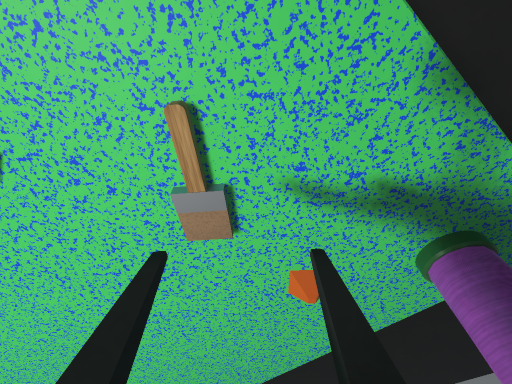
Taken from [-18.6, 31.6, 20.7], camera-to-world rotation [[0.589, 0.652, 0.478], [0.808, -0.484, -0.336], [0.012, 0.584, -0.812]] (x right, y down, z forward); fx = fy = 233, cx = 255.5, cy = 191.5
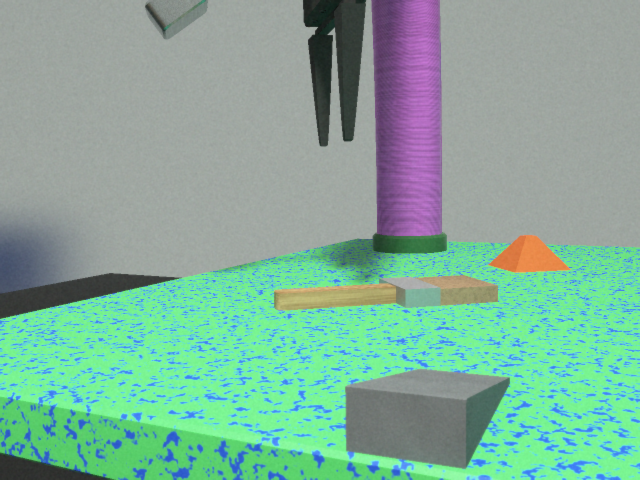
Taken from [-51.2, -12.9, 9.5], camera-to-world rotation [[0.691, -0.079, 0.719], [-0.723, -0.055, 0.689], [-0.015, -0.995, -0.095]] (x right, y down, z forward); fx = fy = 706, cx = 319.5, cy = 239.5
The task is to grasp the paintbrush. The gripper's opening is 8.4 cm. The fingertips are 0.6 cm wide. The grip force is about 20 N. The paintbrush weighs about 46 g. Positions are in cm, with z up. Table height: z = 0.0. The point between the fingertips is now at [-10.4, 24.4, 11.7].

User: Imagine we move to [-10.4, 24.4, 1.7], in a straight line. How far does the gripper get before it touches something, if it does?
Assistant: All the way
